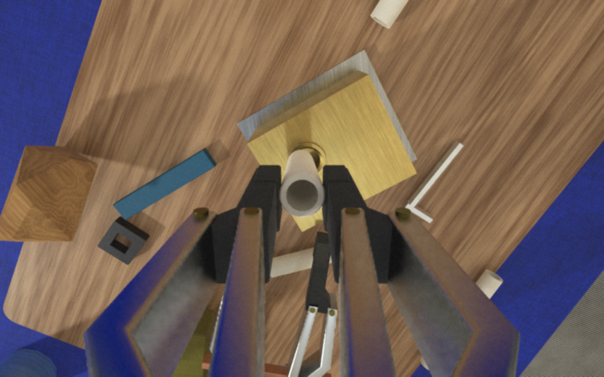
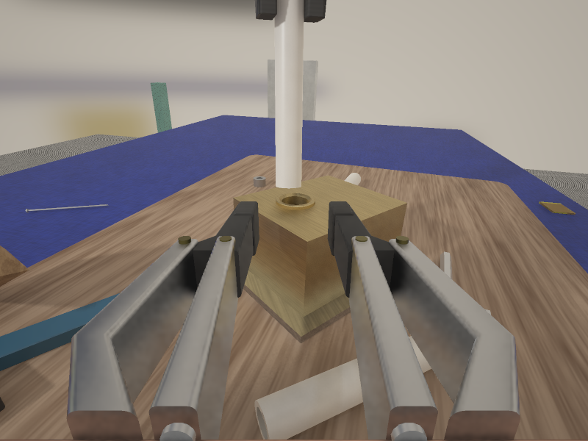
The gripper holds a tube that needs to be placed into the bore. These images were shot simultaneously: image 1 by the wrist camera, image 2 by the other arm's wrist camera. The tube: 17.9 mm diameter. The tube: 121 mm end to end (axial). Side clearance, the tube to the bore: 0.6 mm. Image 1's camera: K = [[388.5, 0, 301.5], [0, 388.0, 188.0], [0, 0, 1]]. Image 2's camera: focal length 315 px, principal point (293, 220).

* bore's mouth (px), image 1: (307, 161)
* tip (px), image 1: (300, 162)
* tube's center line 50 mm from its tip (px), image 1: (301, 171)
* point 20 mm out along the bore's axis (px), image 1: (307, 170)
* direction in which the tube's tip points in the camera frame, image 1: [-0.01, -0.17, 0.99]
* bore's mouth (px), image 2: (295, 198)
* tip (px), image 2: (288, 186)
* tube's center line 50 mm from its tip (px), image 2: (288, 110)
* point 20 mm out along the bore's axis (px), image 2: (296, 171)
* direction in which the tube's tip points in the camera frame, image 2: [-0.01, 0.97, 0.26]
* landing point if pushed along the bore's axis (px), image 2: (288, 197)
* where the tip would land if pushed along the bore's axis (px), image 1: (300, 159)
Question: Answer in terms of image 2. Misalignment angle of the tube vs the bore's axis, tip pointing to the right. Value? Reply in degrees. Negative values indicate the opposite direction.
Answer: 1
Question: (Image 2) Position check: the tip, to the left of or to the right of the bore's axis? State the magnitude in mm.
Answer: left, 5.1 mm
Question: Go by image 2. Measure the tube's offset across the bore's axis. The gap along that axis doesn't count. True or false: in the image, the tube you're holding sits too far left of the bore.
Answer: True
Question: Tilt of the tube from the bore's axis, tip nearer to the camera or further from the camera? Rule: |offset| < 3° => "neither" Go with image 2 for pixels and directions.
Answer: nearer
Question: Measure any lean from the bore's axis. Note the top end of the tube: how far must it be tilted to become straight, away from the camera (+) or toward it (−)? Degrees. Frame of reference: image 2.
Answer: -10°
